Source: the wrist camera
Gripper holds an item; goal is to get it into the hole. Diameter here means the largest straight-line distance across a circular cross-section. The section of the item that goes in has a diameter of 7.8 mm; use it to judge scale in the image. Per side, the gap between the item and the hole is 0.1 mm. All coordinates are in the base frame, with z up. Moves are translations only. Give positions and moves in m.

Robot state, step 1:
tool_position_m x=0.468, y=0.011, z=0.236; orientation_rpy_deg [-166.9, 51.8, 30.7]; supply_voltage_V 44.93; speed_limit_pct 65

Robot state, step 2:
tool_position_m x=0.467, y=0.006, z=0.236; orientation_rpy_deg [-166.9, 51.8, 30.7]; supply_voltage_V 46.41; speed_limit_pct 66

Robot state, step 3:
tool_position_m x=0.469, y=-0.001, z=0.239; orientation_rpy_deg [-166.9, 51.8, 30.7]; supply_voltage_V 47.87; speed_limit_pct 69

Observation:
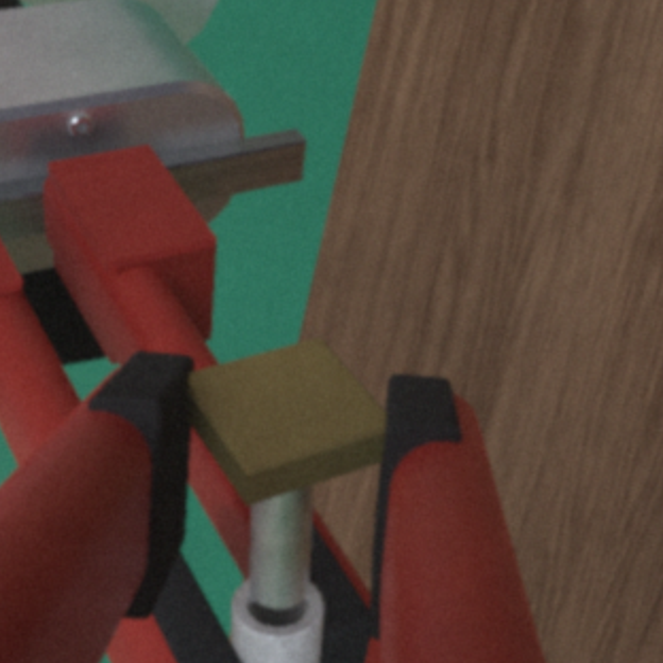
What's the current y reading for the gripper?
-0.001 m

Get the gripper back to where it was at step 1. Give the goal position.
x=0.468, y=0.011, z=0.236

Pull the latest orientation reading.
[-166.9, 51.8, 30.7]
